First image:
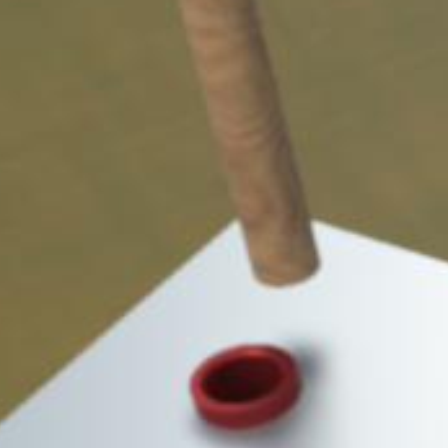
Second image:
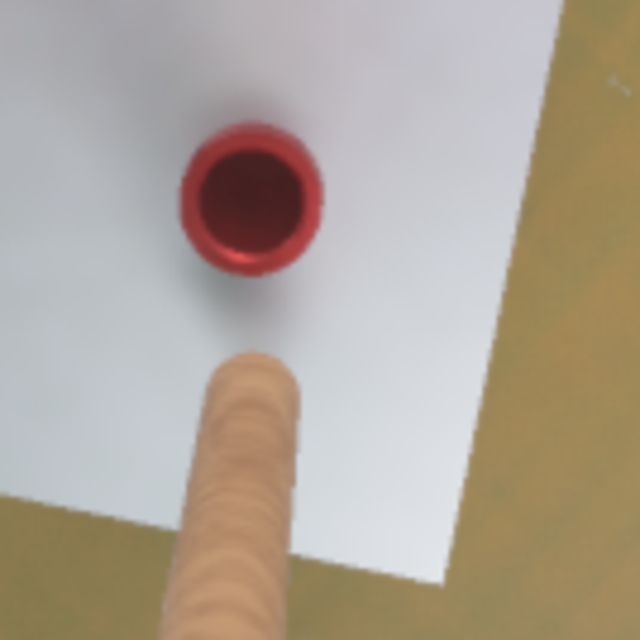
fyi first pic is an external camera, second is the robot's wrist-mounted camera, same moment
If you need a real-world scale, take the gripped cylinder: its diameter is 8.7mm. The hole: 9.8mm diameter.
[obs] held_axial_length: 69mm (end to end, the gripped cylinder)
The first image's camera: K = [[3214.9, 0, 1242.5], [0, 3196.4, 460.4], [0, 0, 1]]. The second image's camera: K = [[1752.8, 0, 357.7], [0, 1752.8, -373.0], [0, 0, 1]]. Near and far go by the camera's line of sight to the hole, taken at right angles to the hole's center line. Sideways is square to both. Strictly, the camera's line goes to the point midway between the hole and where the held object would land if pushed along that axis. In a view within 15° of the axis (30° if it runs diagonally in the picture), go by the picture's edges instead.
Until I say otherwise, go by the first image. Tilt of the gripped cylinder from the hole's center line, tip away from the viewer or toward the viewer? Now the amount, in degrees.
1° toward
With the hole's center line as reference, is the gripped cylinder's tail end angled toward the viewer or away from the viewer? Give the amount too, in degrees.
1° away
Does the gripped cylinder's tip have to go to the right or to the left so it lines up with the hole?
left
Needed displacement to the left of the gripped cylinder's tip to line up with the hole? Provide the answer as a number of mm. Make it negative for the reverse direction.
9.0
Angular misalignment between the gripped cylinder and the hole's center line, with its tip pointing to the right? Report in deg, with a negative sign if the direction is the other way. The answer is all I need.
-1
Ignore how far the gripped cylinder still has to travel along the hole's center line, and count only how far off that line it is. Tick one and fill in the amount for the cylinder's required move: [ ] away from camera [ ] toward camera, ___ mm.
Toward camera, 12.9 mm
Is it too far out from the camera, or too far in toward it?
Too far out from the camera, 12.9 mm.
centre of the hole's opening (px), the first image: (243, 376)
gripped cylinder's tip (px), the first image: (287, 267)
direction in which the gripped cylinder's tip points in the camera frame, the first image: [0.01, 0.76, 0.65]
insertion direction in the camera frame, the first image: [0.02, 0.74, 0.67]
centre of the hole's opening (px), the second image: (250, 204)
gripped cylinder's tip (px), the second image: (252, 399)
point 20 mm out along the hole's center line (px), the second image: (235, 286)
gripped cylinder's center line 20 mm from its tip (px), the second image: (236, 519)
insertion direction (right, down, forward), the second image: [0.00, -0.01, 1.00]
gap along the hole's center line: 5.5 mm
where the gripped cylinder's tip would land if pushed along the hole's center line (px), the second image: (256, 373)
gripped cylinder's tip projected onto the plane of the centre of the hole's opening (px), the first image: (296, 300)
